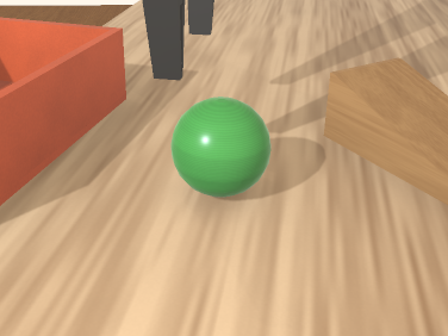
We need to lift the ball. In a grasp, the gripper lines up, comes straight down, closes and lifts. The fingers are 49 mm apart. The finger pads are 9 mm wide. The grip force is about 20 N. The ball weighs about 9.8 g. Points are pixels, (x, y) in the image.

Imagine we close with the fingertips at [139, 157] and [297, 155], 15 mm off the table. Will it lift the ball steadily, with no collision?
Yes.
